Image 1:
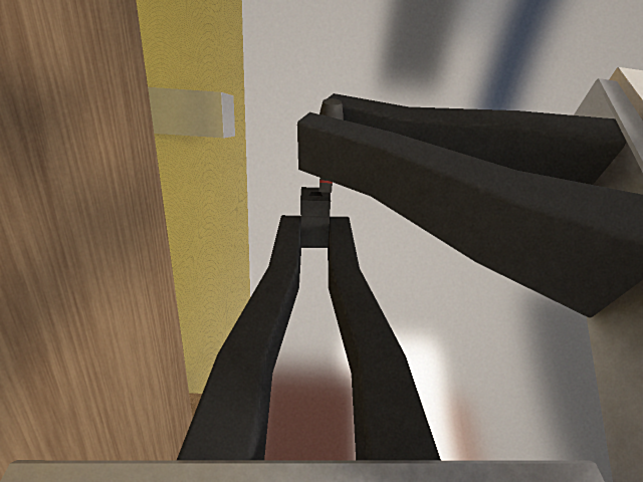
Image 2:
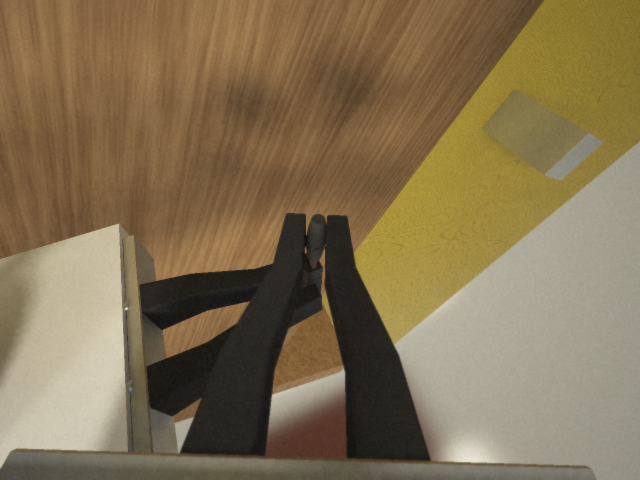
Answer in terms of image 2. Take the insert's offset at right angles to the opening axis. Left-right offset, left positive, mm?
-1 mm
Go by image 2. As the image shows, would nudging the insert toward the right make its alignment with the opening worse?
Yes
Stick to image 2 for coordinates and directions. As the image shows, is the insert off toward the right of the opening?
Yes
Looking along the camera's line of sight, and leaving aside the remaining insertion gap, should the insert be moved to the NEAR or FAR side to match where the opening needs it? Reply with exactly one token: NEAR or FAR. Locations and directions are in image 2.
FAR
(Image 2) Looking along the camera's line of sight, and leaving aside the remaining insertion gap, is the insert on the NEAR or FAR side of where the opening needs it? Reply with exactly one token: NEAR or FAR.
NEAR
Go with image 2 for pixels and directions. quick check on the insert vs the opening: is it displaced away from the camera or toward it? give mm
toward the camera, 3 mm
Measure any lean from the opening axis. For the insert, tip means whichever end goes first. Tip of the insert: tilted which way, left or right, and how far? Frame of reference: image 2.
3° to the left
